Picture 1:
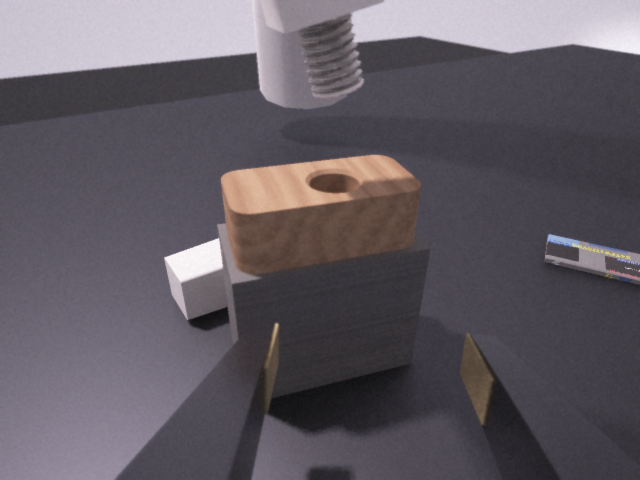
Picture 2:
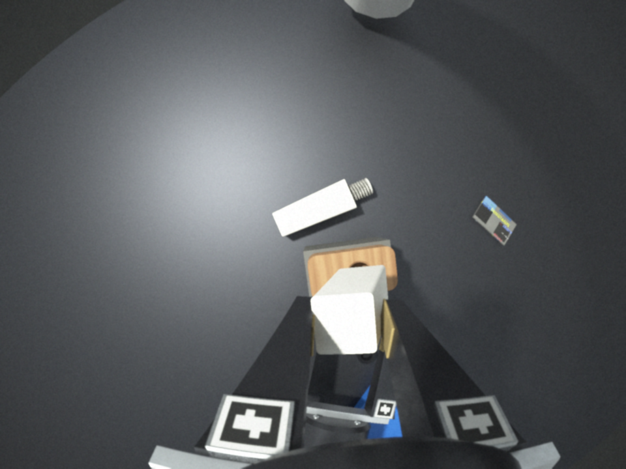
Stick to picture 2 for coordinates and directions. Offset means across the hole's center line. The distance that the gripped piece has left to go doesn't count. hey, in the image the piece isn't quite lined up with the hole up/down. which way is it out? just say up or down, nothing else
down
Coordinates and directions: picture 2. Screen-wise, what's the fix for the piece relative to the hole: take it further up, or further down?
Take it further up on the screen.
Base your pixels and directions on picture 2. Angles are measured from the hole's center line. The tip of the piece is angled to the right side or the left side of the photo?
It is angled to the right side.
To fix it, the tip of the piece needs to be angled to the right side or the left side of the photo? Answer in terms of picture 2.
It needs to be angled to the left side.
